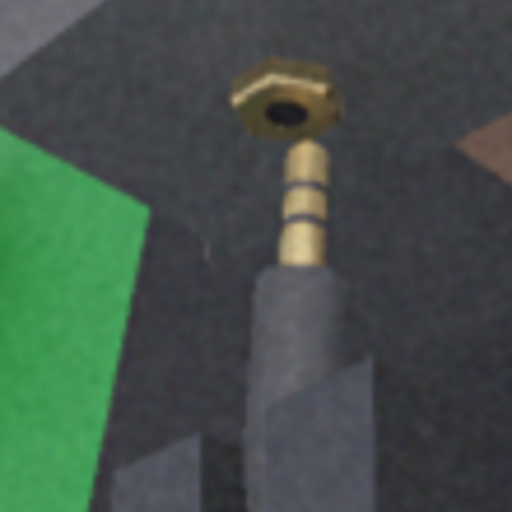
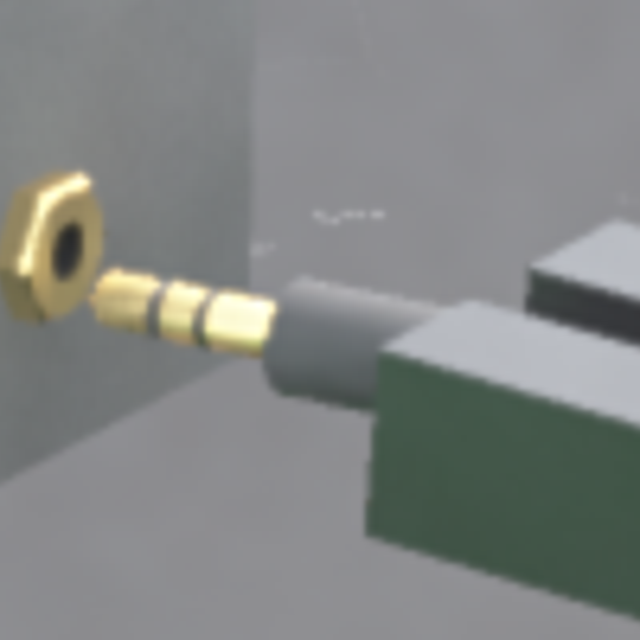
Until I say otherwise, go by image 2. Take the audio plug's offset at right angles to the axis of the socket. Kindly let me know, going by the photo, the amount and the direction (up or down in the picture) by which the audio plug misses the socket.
Down, 2.4 mm

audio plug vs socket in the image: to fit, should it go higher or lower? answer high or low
high

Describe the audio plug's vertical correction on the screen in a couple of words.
Move it up

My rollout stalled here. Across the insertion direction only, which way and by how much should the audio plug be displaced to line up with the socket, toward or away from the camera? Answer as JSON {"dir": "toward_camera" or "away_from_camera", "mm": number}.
{"dir": "toward_camera", "mm": 1.1}

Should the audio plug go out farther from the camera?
No

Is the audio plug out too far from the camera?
Yes
